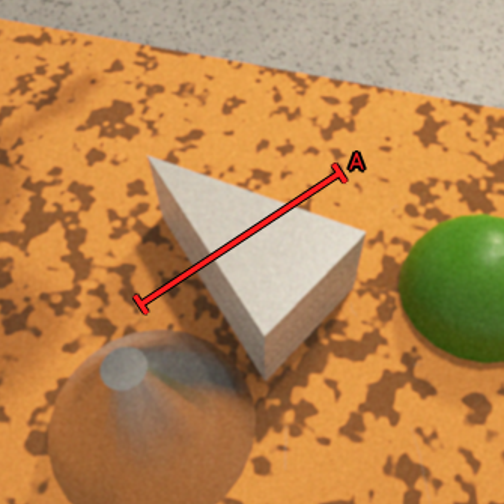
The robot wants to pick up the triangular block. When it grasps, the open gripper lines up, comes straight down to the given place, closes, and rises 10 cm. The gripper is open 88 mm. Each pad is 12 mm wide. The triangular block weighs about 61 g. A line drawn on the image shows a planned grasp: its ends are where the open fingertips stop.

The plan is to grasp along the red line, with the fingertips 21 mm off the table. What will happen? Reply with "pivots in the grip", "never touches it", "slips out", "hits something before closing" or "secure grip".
secure grip
